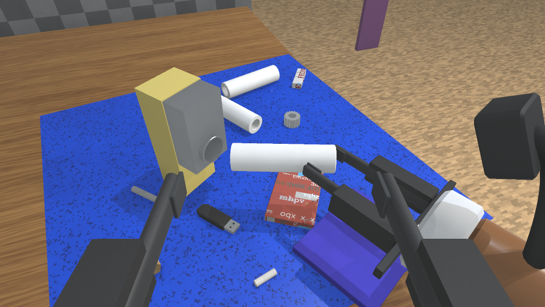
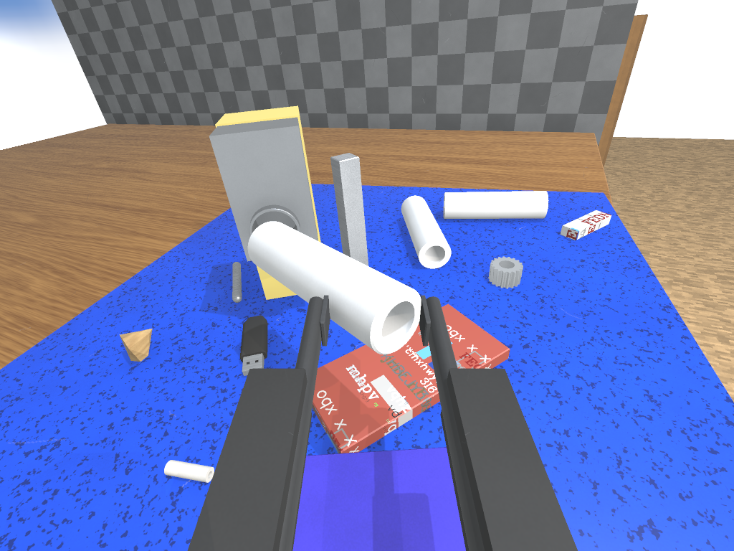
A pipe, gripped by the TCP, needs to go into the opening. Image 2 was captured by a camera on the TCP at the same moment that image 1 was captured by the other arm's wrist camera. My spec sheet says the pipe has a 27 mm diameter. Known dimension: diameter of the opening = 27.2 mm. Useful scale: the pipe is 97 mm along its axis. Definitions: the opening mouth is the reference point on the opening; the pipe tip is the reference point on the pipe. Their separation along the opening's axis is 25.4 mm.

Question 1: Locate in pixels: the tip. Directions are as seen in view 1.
[232, 156]

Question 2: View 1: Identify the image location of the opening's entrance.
[213, 149]

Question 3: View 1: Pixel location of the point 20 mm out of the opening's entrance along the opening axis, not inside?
[229, 157]

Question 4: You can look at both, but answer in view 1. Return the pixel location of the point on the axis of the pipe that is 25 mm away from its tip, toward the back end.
[258, 157]

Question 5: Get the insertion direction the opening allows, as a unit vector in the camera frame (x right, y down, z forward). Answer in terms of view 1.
[-0.82, -0.39, 0.42]

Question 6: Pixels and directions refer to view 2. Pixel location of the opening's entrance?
[275, 232]

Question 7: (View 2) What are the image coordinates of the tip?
[271, 245]

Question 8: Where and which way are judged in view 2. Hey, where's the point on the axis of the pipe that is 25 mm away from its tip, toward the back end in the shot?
[295, 259]

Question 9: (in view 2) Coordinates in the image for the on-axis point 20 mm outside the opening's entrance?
[273, 247]

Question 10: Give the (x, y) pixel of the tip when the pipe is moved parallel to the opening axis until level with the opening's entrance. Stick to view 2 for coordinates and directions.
[273, 225]

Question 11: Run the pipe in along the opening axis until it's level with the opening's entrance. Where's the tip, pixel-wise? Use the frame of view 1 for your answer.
[213, 146]

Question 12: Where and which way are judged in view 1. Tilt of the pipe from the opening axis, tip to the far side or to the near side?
Near side

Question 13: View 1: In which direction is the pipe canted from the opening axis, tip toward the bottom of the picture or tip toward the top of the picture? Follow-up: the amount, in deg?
26° down

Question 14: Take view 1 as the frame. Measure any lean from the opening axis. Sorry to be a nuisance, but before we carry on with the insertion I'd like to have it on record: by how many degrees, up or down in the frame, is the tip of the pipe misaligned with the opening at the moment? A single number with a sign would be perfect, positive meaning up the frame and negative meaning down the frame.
-26°

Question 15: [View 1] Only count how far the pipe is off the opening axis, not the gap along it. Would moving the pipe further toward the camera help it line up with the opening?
No

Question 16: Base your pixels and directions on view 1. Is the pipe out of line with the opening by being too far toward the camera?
Yes
